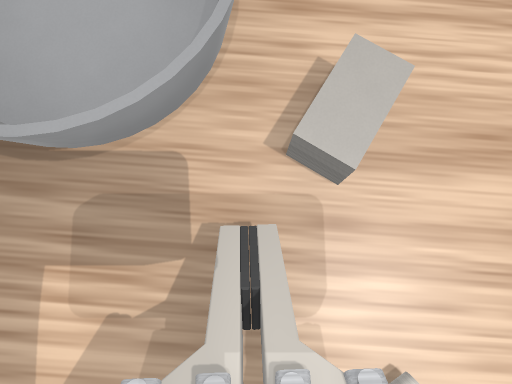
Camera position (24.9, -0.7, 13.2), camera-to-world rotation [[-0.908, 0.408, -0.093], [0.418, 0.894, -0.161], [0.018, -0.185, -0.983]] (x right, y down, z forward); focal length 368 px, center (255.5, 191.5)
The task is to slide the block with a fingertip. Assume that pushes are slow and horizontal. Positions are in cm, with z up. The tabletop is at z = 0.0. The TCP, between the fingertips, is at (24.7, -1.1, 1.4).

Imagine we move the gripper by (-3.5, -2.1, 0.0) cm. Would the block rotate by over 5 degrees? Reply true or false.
false
